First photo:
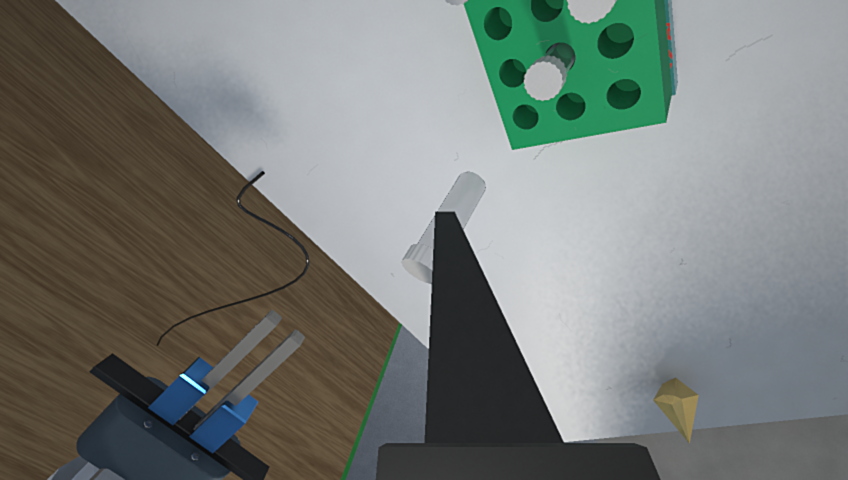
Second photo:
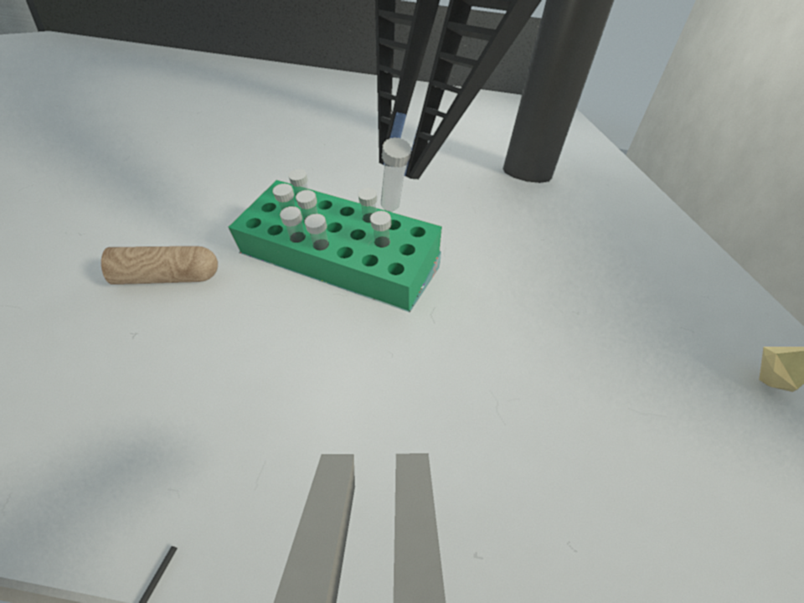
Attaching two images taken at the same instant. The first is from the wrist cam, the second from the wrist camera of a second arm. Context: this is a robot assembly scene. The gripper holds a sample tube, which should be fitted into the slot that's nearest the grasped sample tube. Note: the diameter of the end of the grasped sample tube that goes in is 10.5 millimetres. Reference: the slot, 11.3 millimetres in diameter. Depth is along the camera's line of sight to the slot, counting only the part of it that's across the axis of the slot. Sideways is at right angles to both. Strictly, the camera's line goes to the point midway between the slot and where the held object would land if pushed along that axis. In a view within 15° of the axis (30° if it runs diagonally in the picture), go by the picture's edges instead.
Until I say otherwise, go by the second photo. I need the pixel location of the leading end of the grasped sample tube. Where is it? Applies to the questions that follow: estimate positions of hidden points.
[389, 204]
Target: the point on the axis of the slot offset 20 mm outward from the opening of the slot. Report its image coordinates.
[395, 247]
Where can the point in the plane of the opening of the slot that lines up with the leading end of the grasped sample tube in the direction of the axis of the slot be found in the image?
[392, 269]
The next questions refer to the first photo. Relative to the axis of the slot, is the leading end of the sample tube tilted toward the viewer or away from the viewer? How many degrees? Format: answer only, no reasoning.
toward, 11 degrees
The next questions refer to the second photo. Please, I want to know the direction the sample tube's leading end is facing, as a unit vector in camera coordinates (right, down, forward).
[-0.11, 0.46, 0.88]
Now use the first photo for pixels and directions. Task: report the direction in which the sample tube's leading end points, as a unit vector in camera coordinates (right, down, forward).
[0.47, -0.77, 0.43]
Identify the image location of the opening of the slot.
[525, 117]
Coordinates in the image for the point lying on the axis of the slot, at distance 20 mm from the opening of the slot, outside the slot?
[509, 139]
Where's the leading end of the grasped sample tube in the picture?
[472, 181]
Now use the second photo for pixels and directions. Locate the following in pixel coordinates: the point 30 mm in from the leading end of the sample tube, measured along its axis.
[395, 162]
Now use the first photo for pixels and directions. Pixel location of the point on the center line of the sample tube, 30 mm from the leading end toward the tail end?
[433, 249]
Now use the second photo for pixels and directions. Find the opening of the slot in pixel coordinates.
[396, 268]
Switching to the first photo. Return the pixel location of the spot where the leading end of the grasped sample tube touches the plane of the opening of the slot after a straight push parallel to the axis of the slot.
[521, 113]
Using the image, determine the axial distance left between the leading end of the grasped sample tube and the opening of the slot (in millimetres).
52.9 mm
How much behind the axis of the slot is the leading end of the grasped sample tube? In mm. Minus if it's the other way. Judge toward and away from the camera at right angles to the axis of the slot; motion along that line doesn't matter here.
-0.3
